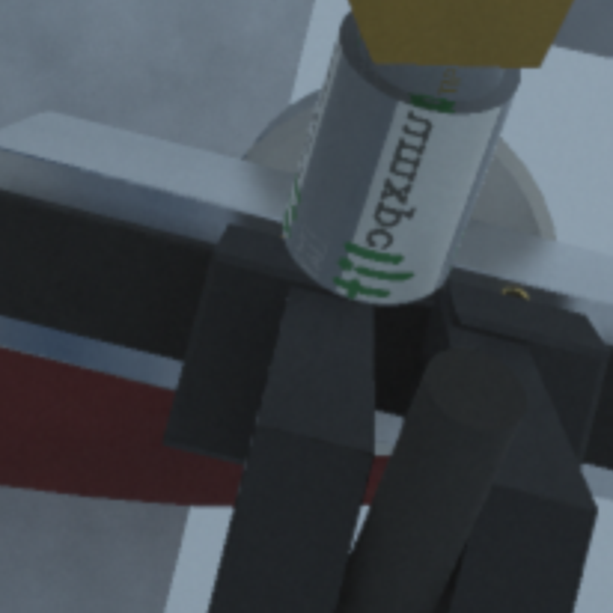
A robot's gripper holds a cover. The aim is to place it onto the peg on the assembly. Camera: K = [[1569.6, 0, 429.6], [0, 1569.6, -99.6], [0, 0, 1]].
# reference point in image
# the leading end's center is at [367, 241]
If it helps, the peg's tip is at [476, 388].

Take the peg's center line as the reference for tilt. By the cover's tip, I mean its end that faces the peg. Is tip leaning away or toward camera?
away

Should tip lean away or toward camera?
toward

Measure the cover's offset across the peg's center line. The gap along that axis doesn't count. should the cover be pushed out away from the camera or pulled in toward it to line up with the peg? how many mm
pulled in toward the camera, 10 mm

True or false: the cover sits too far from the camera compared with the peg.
True

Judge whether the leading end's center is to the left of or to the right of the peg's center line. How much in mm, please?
left, 14 mm

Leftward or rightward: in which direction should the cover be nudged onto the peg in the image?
Rightward

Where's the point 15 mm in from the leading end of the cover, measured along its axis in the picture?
[409, 115]

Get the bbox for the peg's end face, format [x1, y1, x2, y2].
[425, 348, 526, 430]

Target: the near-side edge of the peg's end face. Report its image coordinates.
[464, 424]

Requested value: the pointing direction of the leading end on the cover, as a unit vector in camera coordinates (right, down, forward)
[-0.26, 0.83, 0.49]

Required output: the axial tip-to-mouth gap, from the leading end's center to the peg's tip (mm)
2 mm

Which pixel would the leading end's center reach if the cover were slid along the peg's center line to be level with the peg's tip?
[360, 259]

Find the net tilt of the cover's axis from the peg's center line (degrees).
3°

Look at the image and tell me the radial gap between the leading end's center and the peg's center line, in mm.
17 mm
